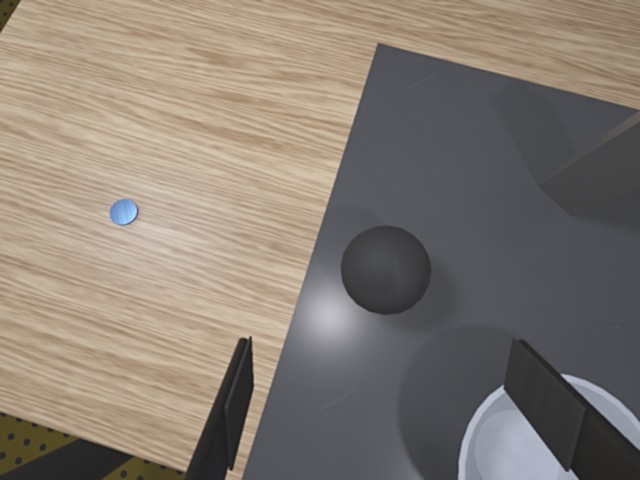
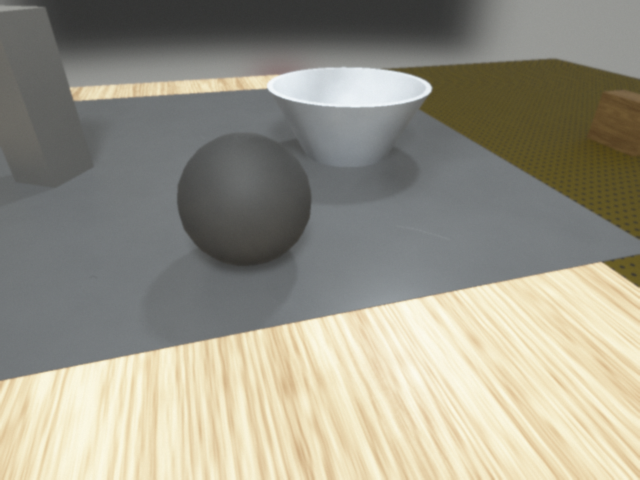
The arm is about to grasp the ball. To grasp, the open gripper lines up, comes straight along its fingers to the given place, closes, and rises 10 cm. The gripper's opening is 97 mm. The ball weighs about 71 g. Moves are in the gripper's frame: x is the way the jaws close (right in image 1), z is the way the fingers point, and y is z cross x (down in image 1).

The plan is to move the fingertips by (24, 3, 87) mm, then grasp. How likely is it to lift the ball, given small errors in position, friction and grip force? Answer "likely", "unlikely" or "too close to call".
unlikely

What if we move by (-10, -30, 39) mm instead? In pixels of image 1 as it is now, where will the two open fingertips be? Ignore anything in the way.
(243, 254) and (452, 256)

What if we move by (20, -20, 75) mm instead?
(310, 251) and (479, 253)
